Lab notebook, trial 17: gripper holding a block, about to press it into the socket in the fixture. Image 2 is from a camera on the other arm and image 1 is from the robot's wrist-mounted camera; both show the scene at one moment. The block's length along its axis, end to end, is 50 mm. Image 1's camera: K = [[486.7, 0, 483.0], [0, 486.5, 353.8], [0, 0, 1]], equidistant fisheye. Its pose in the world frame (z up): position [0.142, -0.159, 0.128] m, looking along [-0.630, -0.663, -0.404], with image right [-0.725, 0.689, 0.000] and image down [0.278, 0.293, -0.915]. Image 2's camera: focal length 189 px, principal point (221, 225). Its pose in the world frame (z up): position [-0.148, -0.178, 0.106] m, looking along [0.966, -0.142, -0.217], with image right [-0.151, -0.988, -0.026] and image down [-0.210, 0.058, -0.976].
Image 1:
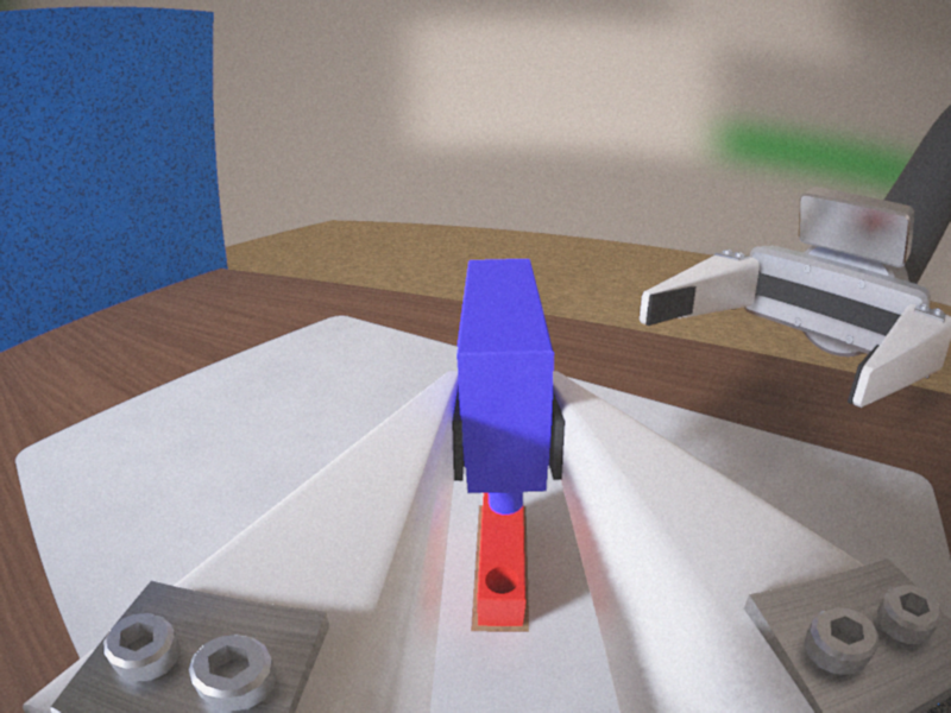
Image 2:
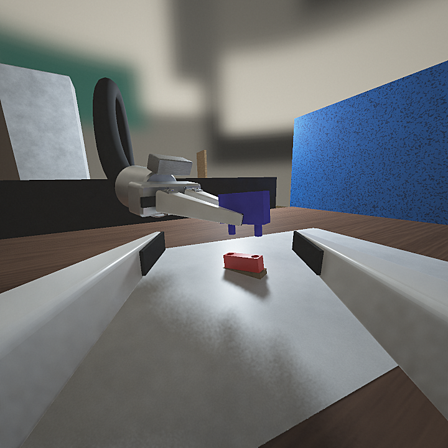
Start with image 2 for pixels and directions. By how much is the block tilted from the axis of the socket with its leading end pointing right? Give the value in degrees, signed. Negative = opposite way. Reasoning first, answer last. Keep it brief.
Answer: Leading end at (244, 235)
30 mm back along its center line: (243, 209)
If it were straight, that would be at (241, 209)
The difference has a component of 1.5 px right
At about 0.87 px/mm, that's 1.5 / 0.87 = 1.7 mm
Its tail end leans asin(1.7 / 30) = 3° that way, so its leading end points left
Final answer: -3
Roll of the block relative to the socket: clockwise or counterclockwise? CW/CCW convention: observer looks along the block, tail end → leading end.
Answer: counterclockwise
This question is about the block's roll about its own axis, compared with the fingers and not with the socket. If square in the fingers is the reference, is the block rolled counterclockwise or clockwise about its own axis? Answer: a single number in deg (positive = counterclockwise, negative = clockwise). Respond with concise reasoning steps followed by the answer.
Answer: Across its leading end, its midline runs from (229, 234) to (261, 236)
Square in the fingers, that would run from (229, 234) to (262, 236)
So it's rolled about 1° clockwise
Final answer: -1
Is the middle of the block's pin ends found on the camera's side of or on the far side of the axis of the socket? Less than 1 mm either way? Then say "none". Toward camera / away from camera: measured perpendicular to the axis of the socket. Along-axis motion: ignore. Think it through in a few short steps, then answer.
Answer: Image 2: leading end at (244, 235), socket at (242, 255)
Image 1: leading end at (504, 459), socket at (502, 533)
Let g be the gap along the axis, d the offset away from image 2's camera, and s the offset to the right in image 2
s ≈ 5.7 mm
In image 2 it looks 22.8 mm out along the axis: 0.95 g + 0.31 d = 22.8
In image 1 it looks 0.0 mm across the axis (right is positive): -0.83 d - 0.55 s = 0.0
Solving: g = 25.2 mm, d = -3.8 mm
Final answer: camera's side
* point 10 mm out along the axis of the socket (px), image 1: (503, 512)
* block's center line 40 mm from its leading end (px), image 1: (502, 332)
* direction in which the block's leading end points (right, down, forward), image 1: [0.04, 0.88, 0.47]
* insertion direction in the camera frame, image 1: [0.00, 0.86, 0.51]
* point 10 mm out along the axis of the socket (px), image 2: (241, 247)
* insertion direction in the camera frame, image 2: [0.12, 0.98, 0.14]
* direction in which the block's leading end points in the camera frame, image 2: [0.07, 0.99, 0.14]
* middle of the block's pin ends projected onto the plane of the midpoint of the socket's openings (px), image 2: (246, 255)
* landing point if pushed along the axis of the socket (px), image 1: (503, 516)
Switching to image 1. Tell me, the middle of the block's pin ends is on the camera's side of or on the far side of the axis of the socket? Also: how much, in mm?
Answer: far side, 6.8 mm
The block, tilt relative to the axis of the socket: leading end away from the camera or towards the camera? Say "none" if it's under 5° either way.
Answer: none
